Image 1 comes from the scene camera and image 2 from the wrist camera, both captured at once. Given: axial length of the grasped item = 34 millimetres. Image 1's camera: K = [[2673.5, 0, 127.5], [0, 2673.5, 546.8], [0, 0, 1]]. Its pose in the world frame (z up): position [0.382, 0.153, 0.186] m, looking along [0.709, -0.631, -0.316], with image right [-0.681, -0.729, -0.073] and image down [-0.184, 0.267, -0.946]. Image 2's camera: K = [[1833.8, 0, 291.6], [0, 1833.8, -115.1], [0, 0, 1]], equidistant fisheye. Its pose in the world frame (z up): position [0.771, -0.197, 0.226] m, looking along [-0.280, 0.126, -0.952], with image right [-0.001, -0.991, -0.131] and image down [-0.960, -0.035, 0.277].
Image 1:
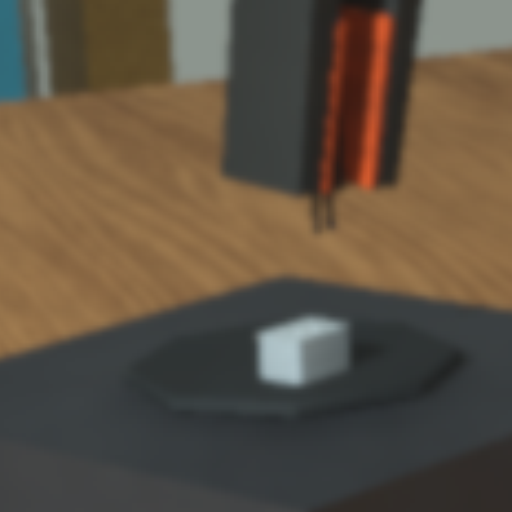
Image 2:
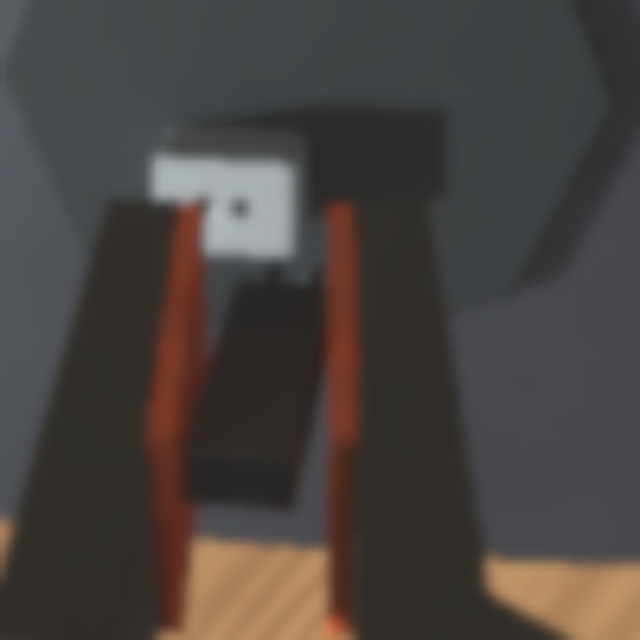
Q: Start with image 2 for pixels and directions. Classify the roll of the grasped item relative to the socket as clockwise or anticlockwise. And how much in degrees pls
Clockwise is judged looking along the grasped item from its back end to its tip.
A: Hard to tell from this view: somewhere between 19 degrees clockwise and 14 degrees anticlockwise. I'd look again from closer, or from another side.
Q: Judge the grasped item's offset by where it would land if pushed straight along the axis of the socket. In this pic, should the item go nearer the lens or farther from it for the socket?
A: Farther
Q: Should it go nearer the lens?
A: No
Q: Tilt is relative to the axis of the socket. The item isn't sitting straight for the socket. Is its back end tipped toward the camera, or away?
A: Toward
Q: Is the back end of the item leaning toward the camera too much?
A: Yes
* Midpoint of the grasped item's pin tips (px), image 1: (324,231)
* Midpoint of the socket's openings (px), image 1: (303,329)
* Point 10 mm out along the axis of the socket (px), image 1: (300,273)
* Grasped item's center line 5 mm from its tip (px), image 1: (322,202)
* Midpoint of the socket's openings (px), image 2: (223,207)
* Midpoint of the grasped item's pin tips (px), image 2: (294,269)
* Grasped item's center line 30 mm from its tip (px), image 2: (245,452)
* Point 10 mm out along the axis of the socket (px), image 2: (204,256)
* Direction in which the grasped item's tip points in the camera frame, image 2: [0.12, -0.24, 0.96]
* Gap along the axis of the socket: 1.53 cm
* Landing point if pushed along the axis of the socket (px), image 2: (316,191)
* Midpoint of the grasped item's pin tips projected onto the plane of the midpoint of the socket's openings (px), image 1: (328,317)
